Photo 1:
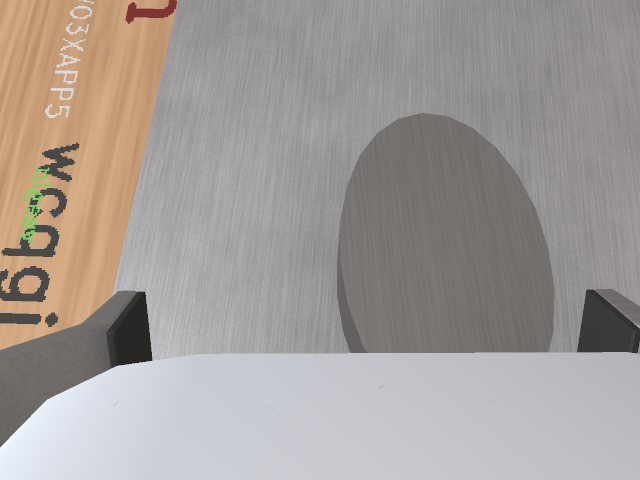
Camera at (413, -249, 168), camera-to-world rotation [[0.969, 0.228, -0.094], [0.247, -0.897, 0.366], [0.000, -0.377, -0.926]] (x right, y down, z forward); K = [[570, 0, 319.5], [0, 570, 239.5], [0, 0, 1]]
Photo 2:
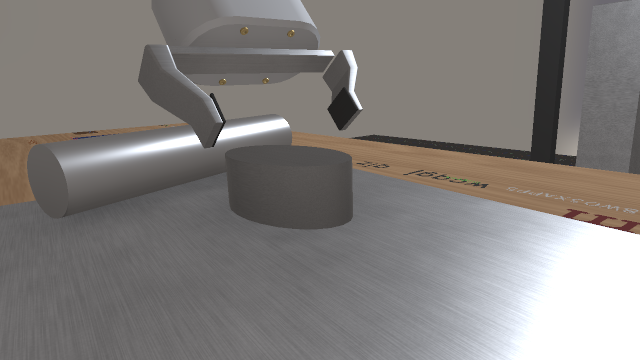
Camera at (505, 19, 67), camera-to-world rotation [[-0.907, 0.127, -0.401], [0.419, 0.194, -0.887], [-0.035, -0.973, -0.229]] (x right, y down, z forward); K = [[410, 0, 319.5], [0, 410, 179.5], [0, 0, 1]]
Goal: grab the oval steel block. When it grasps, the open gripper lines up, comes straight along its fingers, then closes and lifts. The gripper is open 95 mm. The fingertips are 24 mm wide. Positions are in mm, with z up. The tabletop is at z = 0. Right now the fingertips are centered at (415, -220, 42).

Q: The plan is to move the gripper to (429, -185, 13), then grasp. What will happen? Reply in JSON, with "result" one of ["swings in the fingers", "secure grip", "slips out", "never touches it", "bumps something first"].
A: {"result": "secure grip"}
